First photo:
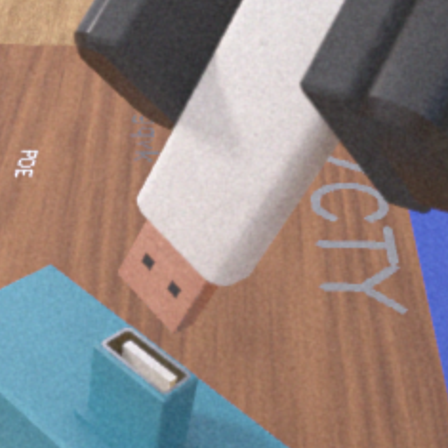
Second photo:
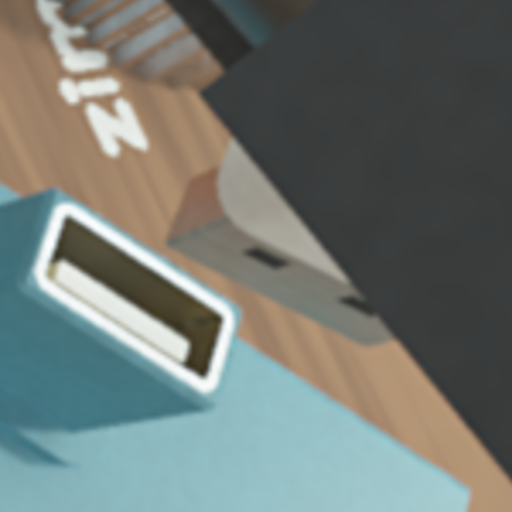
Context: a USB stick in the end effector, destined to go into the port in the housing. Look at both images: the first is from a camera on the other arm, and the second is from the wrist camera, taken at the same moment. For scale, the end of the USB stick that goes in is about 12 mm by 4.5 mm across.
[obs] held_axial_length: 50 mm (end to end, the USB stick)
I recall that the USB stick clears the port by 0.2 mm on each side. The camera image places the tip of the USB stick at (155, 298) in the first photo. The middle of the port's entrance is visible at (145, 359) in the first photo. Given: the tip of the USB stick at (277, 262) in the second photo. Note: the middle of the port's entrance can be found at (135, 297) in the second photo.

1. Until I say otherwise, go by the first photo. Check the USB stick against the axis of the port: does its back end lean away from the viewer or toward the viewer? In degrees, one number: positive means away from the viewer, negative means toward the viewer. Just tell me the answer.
-2
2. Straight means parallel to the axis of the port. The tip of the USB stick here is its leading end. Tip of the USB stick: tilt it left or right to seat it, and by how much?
Right by 17°
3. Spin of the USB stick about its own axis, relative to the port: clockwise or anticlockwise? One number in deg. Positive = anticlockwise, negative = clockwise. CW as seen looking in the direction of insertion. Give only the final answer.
0
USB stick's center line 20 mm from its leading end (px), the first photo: (218, 193)
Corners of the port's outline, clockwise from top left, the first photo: (104, 343), (128, 329), (188, 375), (164, 392)
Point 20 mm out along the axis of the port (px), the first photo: (162, 250)
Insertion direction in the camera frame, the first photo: [-0.15, 0.81, 0.56]
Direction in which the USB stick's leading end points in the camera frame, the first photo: [-0.44, 0.72, 0.55]
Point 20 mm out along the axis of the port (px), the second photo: (397, 232)
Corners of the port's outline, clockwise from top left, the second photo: (64, 210), (226, 315), (206, 384), (41, 278)
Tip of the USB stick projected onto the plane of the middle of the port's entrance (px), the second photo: (135, 297)
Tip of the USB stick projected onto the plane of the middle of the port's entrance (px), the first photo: (145, 359)
